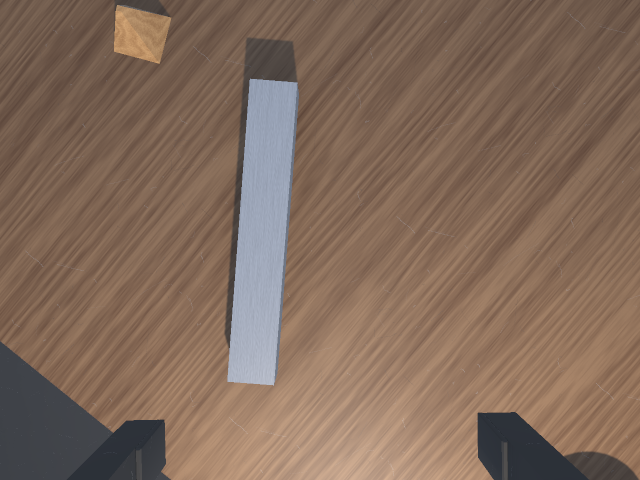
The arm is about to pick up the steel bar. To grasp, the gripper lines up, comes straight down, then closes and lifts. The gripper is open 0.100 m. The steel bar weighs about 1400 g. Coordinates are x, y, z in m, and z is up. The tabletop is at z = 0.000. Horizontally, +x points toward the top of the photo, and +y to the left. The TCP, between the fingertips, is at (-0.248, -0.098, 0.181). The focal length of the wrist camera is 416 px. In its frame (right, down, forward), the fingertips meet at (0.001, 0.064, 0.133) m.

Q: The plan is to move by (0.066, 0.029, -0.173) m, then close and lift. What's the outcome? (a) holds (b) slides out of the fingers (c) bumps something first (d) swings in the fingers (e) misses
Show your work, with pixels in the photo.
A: Open fingertips: (211, 232) and (347, 229)
Their height above the table: 0.008 m
Way in: clear.
The fingers overlap it by 0.018 m from their tips.
Width at the pads: 0.033 m
Once gripped, the pads press on it head-on.
Weight: about 1400 g
Center of mass: (264, 233), 0.001 m horizontally from the middle of where it's gripped
The pads can hold that.
Answer: a
